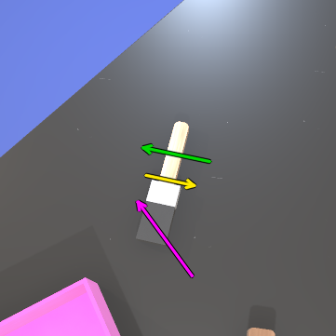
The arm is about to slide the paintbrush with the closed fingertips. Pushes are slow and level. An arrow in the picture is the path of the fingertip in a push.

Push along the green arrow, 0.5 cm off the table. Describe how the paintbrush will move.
It slides, and turns counterclockwise by about 35° (seen from above).
